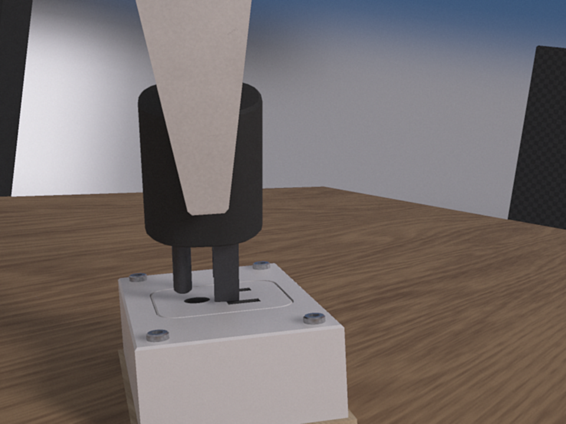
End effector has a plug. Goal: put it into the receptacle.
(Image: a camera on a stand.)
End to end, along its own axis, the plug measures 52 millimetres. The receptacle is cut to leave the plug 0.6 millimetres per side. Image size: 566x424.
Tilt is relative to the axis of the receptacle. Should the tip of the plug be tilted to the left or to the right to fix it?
The tip should be tilted to the right.
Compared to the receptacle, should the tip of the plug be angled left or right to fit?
Right.
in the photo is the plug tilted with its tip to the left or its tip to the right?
left
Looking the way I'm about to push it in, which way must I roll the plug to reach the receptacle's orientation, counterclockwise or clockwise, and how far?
Counterclockwise, 7°.
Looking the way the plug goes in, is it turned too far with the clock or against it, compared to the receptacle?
With it
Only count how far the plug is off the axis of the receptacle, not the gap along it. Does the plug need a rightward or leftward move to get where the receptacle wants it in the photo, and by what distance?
Rightward, 3.4 mm
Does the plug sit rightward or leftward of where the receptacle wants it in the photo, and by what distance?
Leftward, 3.4 mm
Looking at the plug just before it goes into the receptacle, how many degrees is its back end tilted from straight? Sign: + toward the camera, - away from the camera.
+16°
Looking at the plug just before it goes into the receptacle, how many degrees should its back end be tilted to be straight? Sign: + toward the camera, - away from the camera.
-16°
